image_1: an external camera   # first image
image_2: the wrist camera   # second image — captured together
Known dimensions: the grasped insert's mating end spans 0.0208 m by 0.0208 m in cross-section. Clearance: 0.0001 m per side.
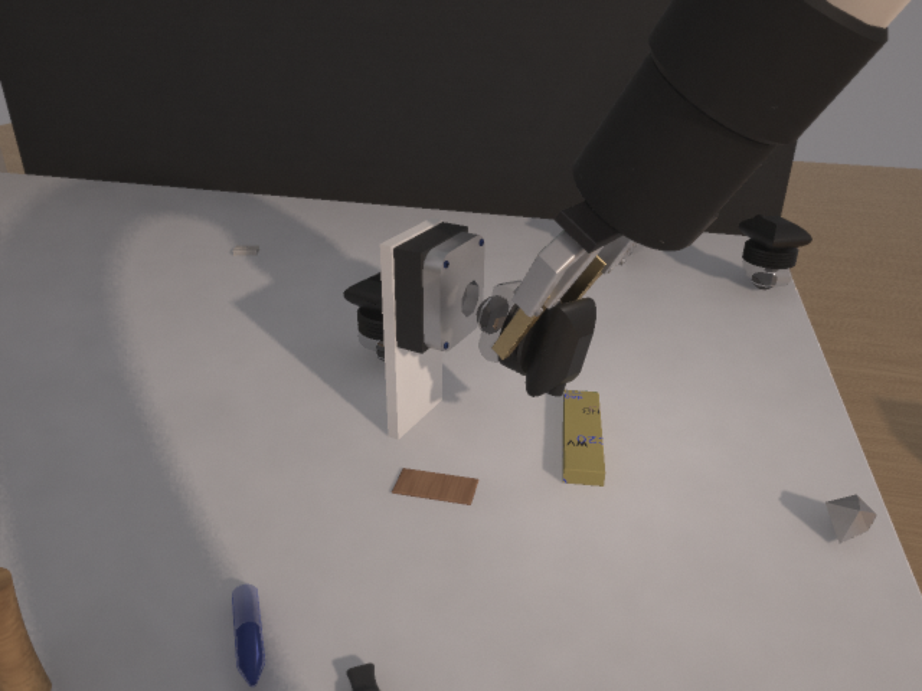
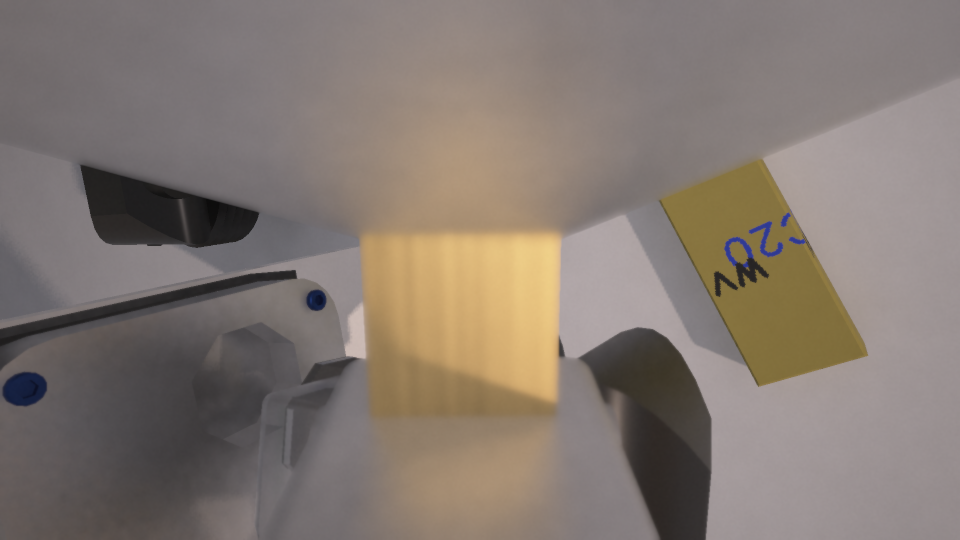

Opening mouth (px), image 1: (470, 298)
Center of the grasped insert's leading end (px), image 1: (482, 309)
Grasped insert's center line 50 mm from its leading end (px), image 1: (555, 343)
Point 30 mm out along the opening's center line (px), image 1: (516, 309)
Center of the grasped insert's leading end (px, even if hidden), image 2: (305, 413)
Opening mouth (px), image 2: (252, 383)
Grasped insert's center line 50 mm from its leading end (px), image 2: (583, 479)
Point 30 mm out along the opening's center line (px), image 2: (371, 395)
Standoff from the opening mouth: 10.7 mm
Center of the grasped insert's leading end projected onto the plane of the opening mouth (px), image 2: (268, 408)
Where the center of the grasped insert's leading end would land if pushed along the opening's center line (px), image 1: (465, 305)
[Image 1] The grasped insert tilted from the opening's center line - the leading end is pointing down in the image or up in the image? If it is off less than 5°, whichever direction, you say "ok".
Up
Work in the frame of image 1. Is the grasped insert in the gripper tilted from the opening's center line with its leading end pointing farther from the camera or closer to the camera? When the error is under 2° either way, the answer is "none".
Farther
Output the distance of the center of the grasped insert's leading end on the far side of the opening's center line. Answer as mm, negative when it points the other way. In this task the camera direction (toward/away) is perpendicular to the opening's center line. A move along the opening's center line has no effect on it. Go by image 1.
-4.2
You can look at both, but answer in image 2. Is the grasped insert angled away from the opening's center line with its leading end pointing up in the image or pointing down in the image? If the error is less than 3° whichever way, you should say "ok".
Up
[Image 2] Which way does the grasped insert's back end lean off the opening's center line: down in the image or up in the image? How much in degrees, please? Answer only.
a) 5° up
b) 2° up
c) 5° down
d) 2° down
c
